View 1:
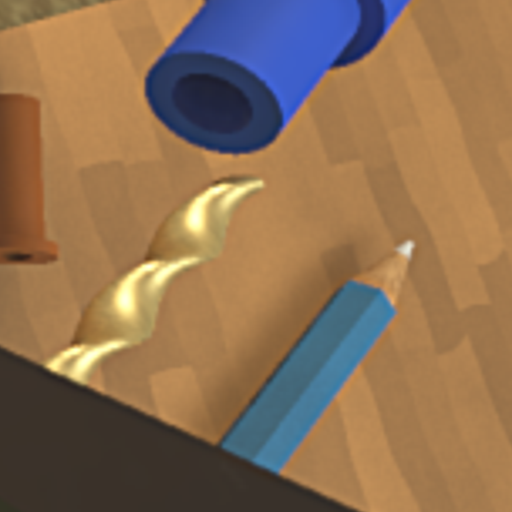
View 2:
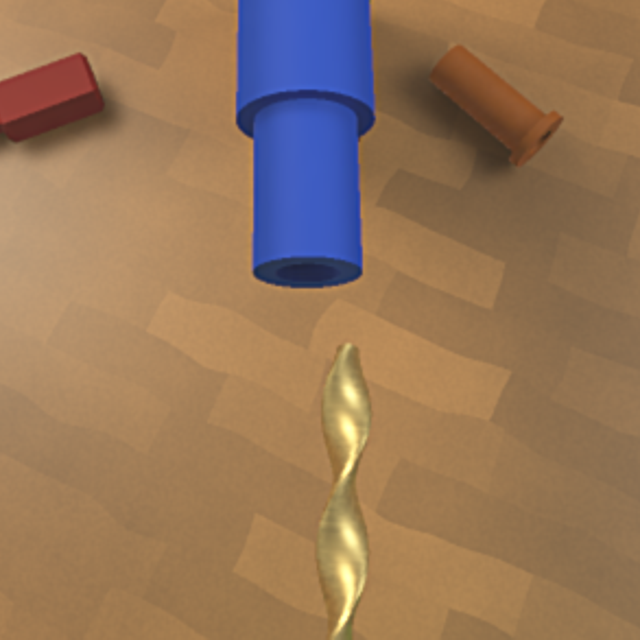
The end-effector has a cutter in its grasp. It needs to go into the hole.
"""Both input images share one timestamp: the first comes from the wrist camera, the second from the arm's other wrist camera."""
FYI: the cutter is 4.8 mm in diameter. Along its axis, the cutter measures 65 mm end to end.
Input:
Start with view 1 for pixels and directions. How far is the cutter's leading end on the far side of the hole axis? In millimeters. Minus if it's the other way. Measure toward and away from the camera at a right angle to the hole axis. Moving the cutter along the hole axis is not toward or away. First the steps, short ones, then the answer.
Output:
View 1: leading end at (237, 186), hole at (211, 103)
View 2: leading end at (348, 349), hole at (307, 273)
Let g be the gap along the axis, d the offset away from view 1's camera, and s the offset to the right in view 1
s ≈ 5.4 mm
In view 1 it looks 5.0 mm out along the axis: 0.68 g + 0.73 d - 0.02 s = 5.0
In view 2 it looks 7.2 mm out along the axis: 0.96 g + 0.23 d - 0.17 s = 7.2
Solving: g = 8.7 mm, d = -1.1 mm
Answer: -1.1
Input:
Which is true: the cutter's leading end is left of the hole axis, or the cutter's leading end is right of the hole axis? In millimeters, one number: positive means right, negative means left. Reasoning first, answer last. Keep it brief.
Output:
Leading end at (237, 186), hole at (211, 103)
Gap along the axis ≈ 8.8 mm
Pushed straight in, it lands at (279, 129)
Its miss has a component of 70.6 px right
Scale that way ≈ 13.01 px/mm
Offset = 70.6 / 13.01 = 5.4 mm
Answer: 5.4
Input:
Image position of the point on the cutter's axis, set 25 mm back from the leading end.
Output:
(89, 353)
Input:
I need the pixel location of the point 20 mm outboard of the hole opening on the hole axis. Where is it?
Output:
(109, 232)
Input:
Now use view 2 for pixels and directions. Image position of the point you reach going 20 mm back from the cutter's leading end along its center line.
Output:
(341, 580)
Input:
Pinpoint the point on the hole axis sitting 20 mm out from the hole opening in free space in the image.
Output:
(310, 478)
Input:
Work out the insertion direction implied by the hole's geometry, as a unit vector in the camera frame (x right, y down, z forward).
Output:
[0.02, -0.90, 0.44]
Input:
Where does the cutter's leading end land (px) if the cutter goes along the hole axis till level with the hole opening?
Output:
(345, 261)
